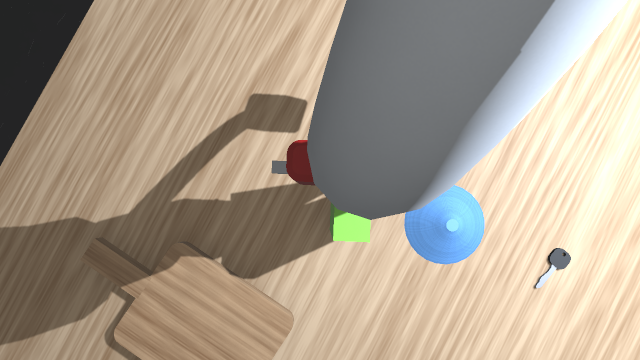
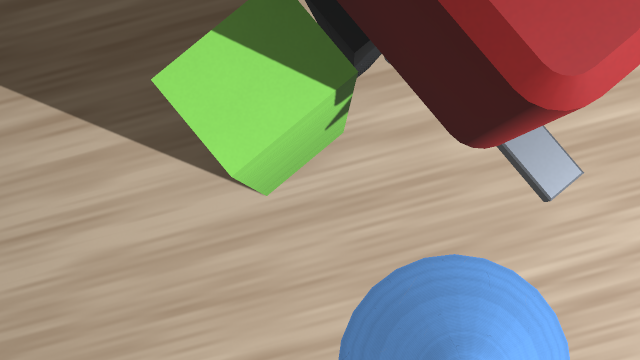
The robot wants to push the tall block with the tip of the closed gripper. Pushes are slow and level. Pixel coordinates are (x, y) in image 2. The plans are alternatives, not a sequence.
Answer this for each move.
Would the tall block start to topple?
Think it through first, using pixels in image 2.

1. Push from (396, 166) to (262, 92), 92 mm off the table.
Center of mass: (270, 112)
The push is 92 mm up, and the edge of the base is 16 mm past the center of mass.
Tipping takes table friction over about 0.2, and most tables have more.
Answer: Yes.

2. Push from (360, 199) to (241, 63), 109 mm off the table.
Center of mass: (270, 112)
The push is 109 mm up, and the edge of the base is 14 mm past the center of mass.
Tipping takes table friction over about 0.1, and most tables have more.
Answer: Yes.
